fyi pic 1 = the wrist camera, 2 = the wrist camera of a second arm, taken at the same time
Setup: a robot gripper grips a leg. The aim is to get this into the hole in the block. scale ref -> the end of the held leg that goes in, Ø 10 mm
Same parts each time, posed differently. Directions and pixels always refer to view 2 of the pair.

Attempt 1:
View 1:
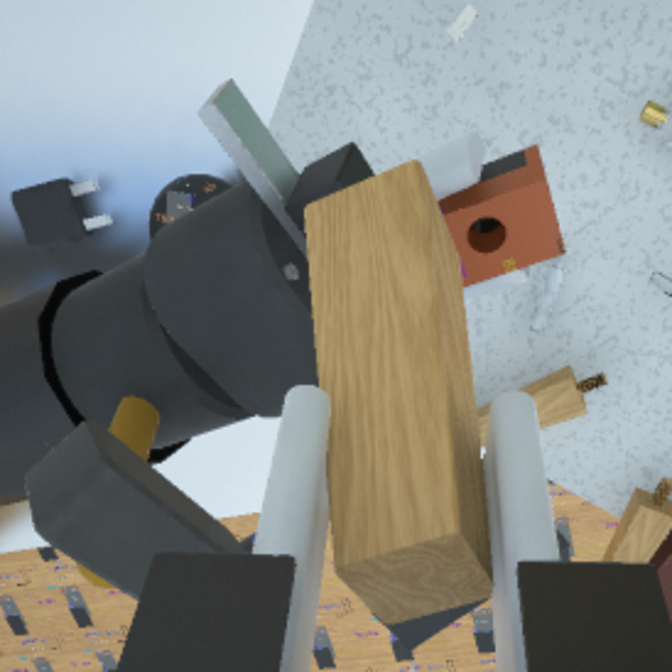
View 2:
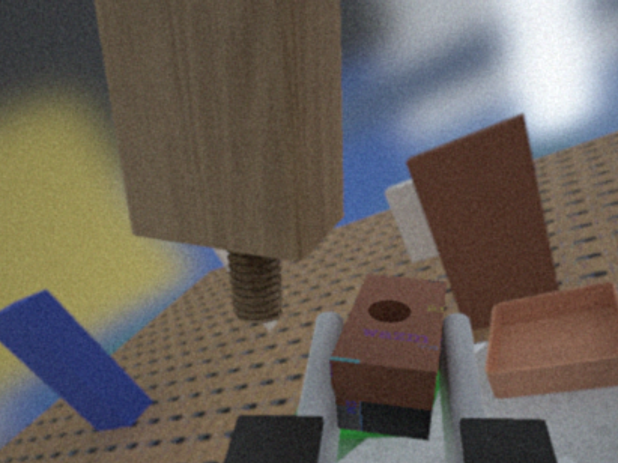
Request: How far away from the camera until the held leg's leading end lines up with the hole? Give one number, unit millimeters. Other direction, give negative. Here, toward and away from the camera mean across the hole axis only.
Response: 12.4
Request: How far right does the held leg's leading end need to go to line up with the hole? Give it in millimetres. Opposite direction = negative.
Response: 29.5

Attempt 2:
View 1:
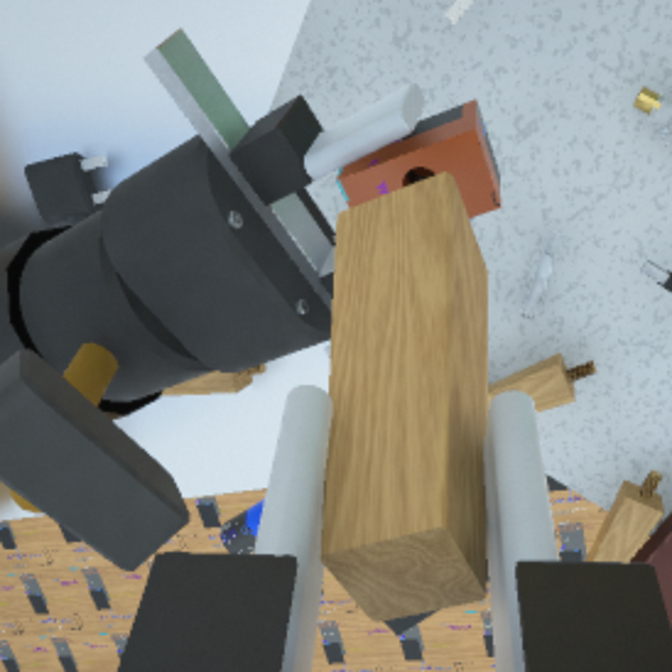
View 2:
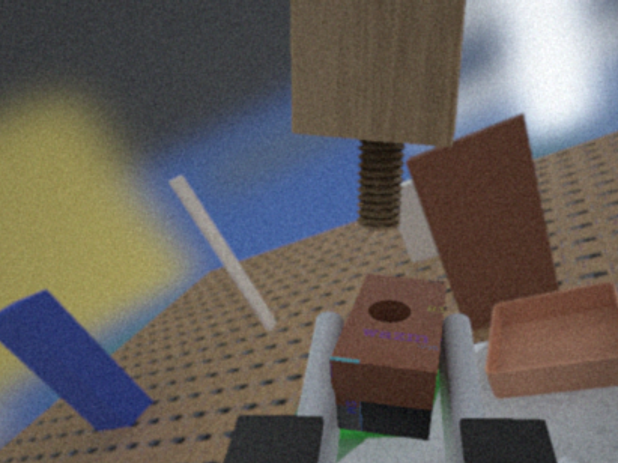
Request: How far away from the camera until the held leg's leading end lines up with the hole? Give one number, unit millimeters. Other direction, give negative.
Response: -2.0
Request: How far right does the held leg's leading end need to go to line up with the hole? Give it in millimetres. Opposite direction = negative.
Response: 3.1

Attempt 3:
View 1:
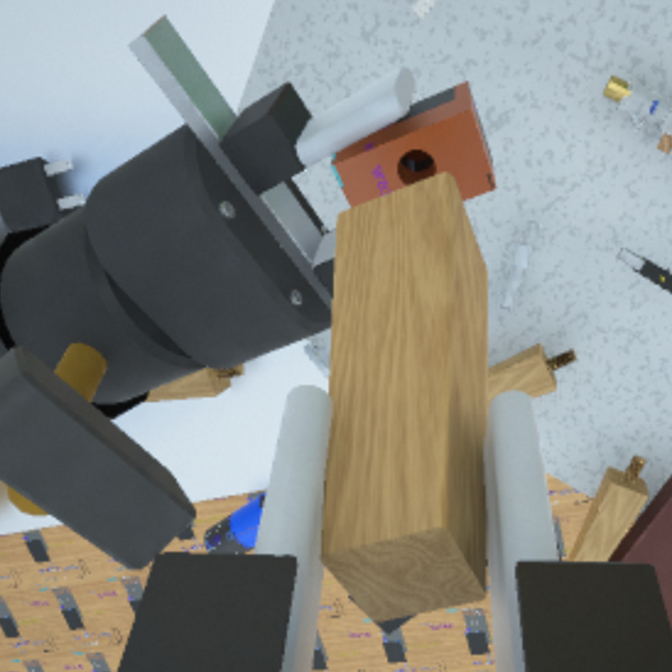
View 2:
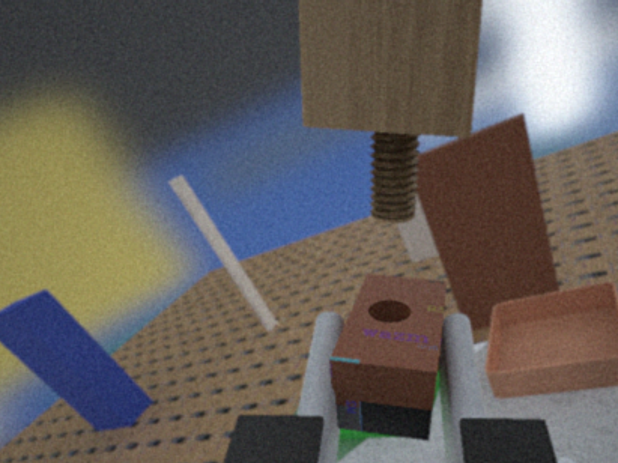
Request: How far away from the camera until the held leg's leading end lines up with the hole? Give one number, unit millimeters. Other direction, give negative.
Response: 0.0
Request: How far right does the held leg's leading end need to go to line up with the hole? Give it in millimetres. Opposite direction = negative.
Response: 0.0

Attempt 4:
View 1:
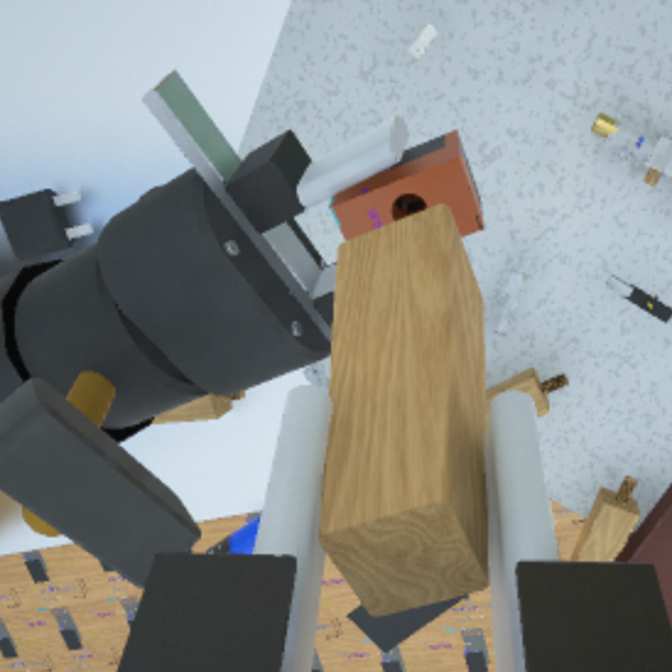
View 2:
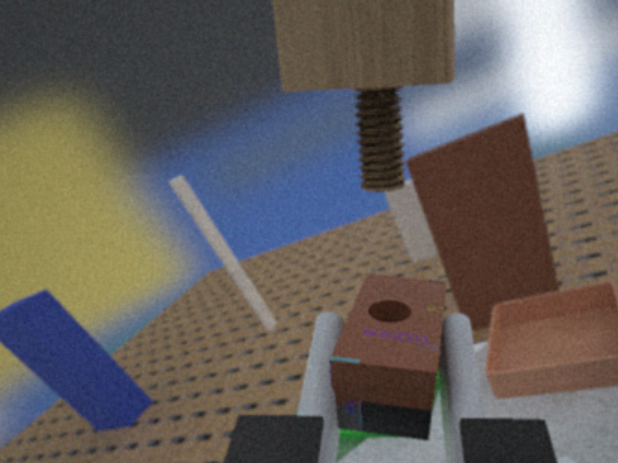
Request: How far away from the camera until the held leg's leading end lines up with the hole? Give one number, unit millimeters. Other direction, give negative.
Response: -3.1
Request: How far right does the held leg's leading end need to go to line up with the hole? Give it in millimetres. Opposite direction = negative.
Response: 2.2

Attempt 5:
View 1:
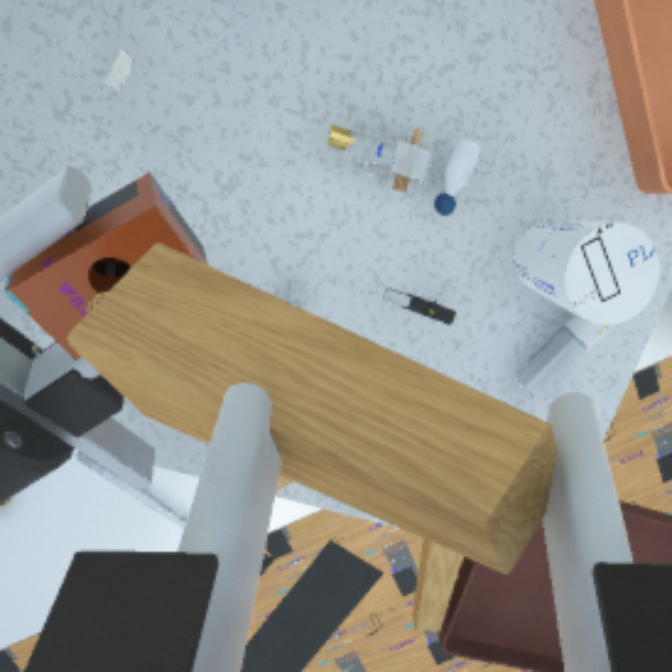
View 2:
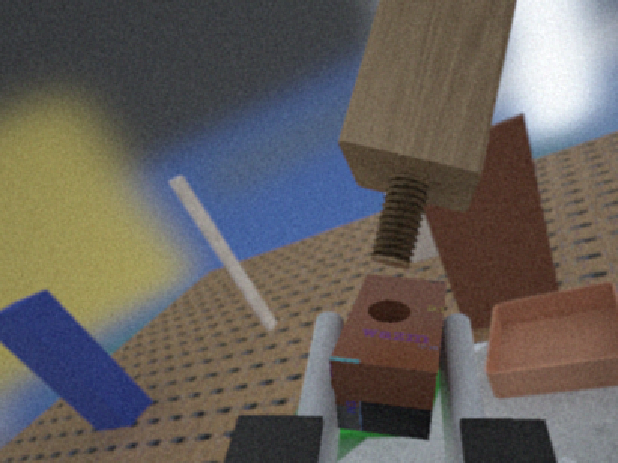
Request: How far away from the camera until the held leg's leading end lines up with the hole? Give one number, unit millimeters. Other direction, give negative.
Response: 2.3
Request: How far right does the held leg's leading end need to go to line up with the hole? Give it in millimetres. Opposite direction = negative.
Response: 0.3
